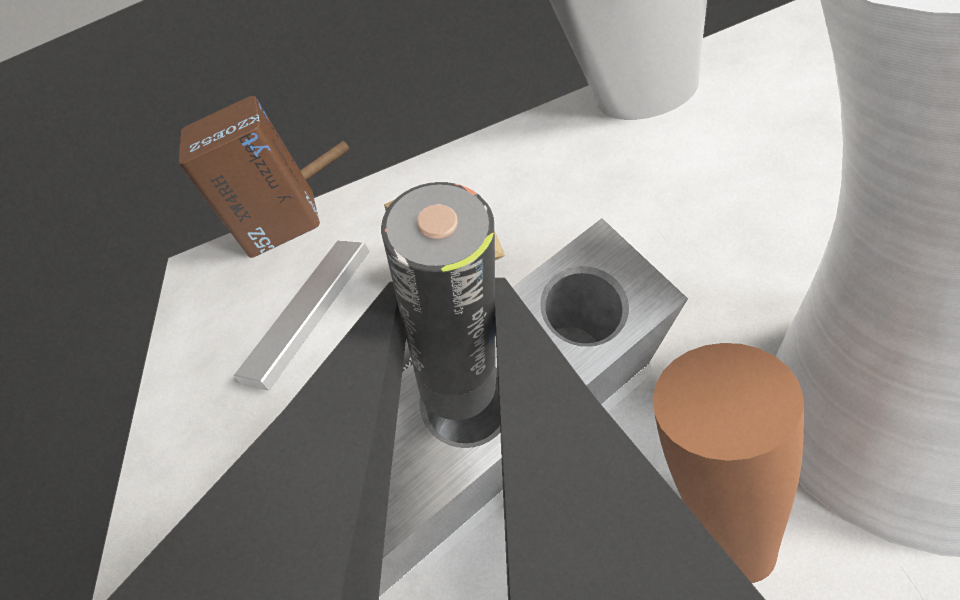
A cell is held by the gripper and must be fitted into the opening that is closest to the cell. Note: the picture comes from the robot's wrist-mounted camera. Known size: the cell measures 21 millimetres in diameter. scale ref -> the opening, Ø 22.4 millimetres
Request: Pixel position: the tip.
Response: [457, 384]

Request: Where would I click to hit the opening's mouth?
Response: [465, 401]

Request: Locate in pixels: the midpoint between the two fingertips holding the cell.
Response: [449, 302]

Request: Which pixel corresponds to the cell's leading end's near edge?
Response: [463, 420]

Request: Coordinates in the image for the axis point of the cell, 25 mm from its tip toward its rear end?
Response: [451, 340]

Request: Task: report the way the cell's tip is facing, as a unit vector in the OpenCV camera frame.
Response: [0.02, 0.53, 0.85]

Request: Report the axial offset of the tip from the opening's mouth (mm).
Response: 4

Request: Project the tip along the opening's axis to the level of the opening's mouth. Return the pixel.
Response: [457, 388]

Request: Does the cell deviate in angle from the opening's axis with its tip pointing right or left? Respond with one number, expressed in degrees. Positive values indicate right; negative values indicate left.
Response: -2

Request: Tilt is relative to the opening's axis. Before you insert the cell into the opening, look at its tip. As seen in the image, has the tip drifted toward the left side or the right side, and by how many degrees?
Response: The left side, 2 degrees

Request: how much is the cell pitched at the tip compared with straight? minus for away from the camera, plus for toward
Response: +7°

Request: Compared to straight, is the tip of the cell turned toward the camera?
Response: Yes

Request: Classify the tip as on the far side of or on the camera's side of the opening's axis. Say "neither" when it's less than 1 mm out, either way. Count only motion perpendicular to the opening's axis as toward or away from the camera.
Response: Far side

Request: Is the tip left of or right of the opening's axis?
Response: Left

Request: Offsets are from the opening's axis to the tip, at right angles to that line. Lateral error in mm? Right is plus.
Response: -2 mm
